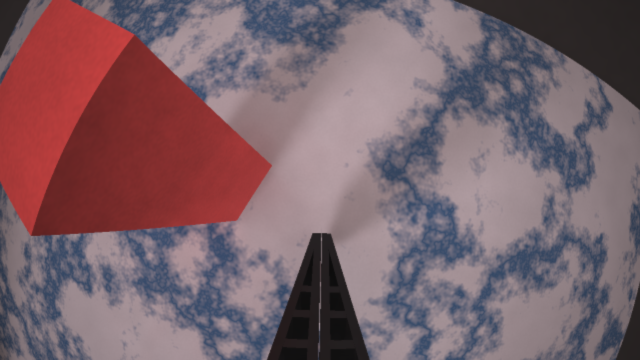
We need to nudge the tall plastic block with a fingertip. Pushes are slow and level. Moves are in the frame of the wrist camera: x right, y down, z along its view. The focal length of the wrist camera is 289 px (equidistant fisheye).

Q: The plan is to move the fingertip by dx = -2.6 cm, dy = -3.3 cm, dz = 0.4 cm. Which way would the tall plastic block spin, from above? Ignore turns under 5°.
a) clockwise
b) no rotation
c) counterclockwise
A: c
